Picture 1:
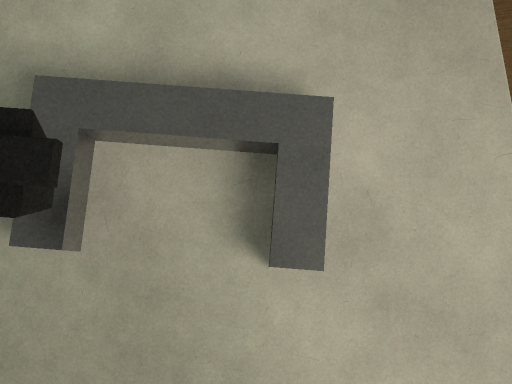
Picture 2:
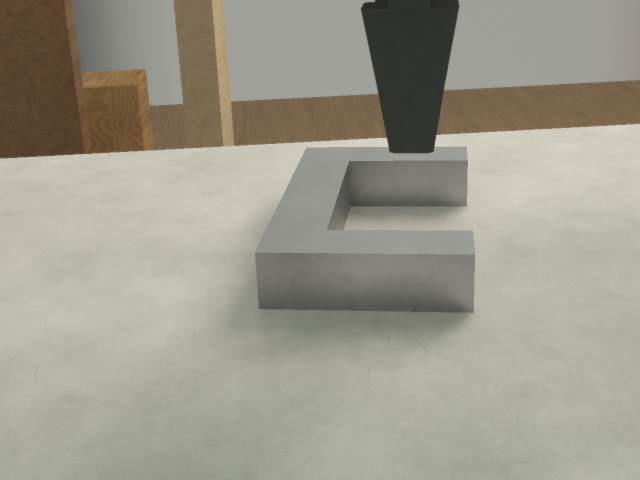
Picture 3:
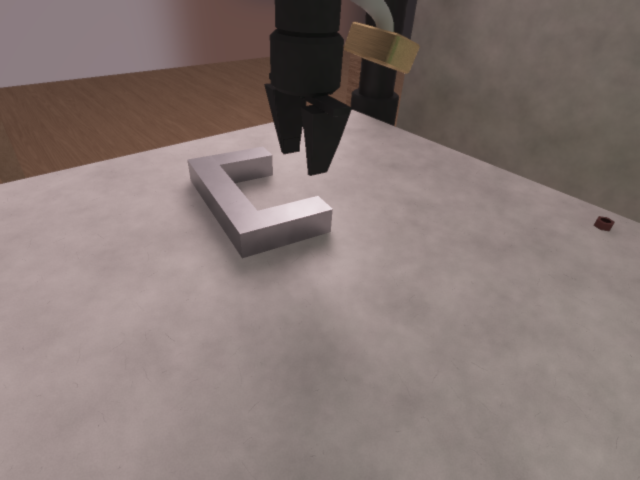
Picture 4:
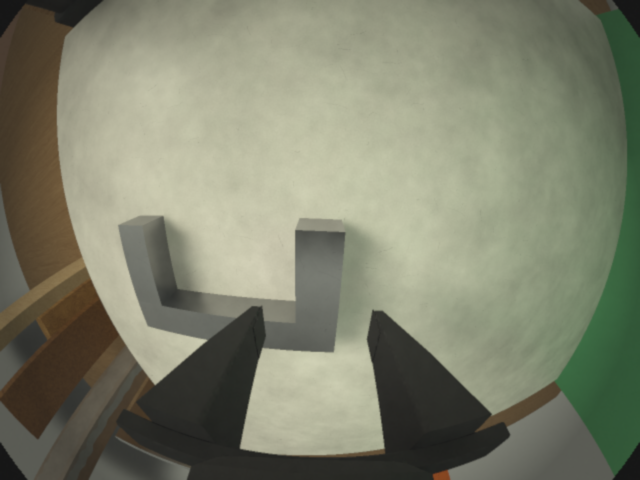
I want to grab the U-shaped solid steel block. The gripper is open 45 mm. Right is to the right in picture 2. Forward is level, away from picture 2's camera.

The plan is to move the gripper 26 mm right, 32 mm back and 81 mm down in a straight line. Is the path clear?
No.
